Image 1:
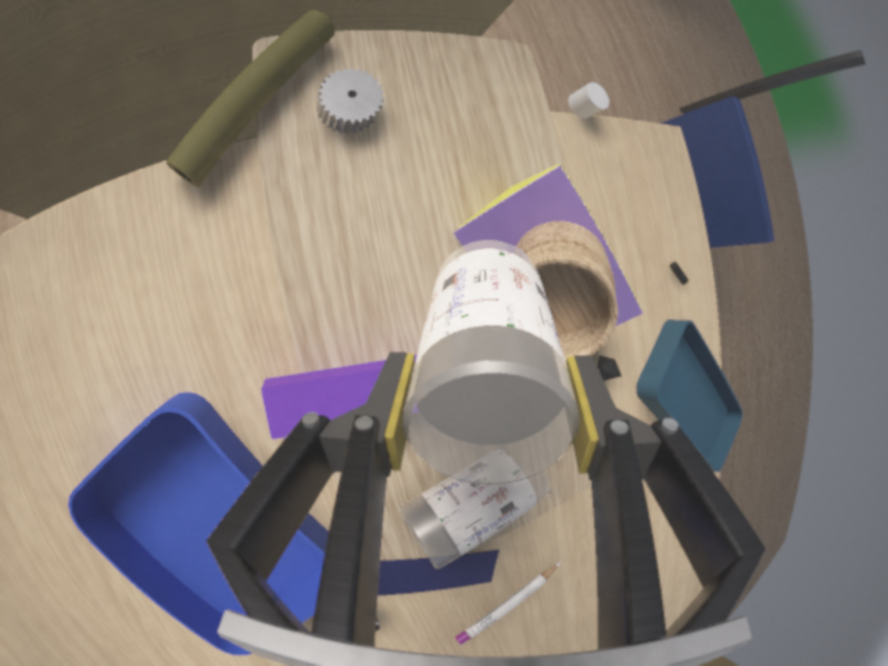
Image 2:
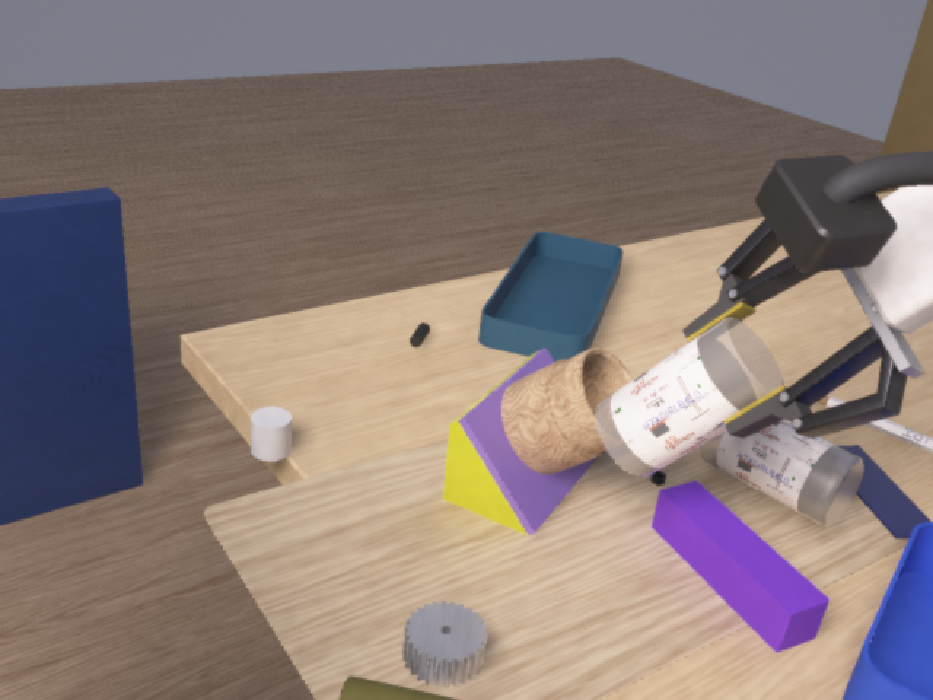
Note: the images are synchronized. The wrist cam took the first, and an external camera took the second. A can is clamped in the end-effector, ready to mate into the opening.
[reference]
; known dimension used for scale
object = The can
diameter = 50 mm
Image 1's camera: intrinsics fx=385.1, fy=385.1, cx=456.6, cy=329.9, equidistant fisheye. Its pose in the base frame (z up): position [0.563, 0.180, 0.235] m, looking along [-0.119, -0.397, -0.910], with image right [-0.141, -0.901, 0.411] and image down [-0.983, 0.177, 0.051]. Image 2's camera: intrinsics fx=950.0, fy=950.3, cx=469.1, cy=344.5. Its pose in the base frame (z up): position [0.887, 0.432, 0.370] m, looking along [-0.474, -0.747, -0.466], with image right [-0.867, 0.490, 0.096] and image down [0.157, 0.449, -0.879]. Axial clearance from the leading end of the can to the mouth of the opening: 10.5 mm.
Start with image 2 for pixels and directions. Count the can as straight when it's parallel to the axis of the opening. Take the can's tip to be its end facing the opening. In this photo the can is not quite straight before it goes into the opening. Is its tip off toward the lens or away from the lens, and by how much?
Toward the lens, 3.9°

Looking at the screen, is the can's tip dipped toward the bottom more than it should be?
Yes

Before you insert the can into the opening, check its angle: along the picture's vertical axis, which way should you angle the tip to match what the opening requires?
Up

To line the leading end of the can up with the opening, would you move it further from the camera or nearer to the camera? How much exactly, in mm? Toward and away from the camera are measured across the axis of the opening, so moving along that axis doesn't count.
further, 28.1 mm

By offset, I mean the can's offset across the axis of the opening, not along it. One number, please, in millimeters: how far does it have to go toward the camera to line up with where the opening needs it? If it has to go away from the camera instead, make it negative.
-28.1 mm

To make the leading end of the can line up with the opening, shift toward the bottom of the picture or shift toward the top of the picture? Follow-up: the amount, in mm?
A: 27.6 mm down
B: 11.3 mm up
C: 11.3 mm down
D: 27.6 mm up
D

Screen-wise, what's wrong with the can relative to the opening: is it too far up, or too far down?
It's too far down on the screen.
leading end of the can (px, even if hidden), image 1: (488, 288)
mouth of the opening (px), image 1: (559, 314)
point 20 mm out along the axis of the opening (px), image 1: (559, 335)
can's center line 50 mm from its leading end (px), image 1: (489, 347)
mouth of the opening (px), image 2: (612, 393)
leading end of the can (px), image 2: (622, 440)
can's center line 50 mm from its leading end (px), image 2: (690, 397)
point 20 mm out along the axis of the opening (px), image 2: (638, 382)
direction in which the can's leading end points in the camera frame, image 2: [-0.67, 0.53, 0.53]
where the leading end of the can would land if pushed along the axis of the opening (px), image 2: (607, 445)
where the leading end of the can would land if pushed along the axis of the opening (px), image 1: (491, 279)
